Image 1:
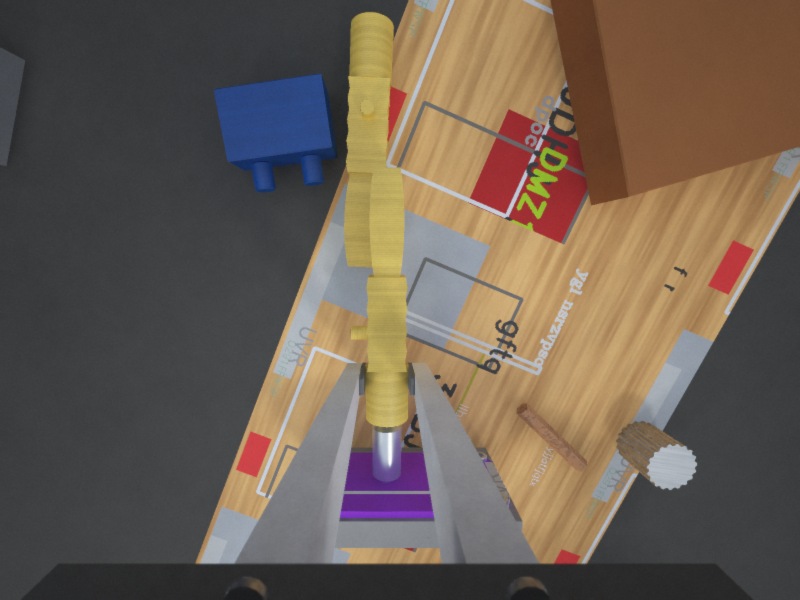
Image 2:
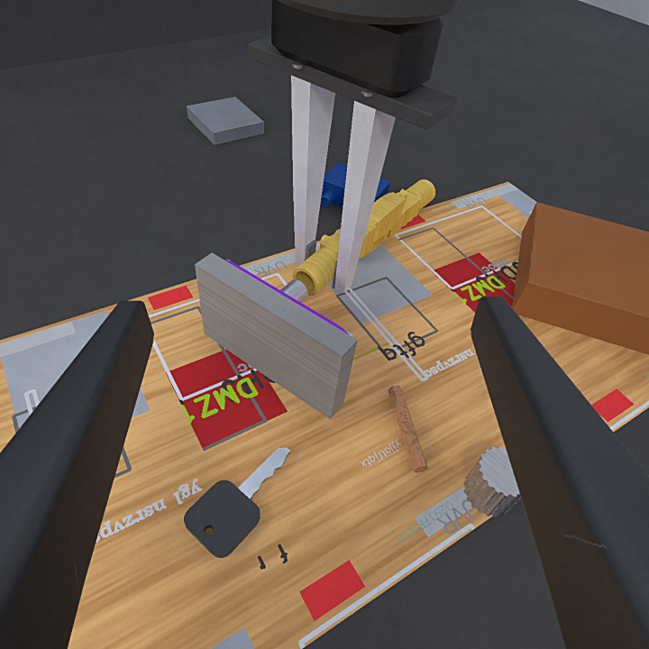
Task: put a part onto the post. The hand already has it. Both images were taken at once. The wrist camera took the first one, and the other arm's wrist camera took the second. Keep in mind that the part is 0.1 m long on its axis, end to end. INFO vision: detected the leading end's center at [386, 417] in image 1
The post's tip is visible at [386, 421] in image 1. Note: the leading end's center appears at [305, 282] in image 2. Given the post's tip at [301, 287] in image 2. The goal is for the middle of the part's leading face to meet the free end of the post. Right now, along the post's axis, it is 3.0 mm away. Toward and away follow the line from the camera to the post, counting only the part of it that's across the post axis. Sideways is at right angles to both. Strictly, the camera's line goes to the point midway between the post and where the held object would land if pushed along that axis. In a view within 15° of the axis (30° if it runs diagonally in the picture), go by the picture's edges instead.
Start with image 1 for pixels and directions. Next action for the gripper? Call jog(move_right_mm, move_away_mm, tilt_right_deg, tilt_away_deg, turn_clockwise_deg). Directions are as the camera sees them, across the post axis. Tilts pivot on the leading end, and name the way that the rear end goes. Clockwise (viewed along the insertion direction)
jog(-0.1, 2.2, 0, 0, 0)
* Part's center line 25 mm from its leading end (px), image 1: [386, 360]
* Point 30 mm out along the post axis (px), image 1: [386, 354]
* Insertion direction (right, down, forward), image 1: [0.00, 0.99, 0.15]
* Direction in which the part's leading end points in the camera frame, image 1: [0.00, 0.99, 0.15]
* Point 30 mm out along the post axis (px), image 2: [333, 260]
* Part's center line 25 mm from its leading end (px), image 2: [331, 259]
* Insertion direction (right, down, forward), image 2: [-0.58, 0.57, -0.58]
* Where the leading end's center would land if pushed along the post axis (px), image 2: [301, 284]
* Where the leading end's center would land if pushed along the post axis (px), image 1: [386, 423]
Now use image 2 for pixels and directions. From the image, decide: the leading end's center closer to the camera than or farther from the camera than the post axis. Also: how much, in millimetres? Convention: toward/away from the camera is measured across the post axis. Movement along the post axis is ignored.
2.0 mm closer
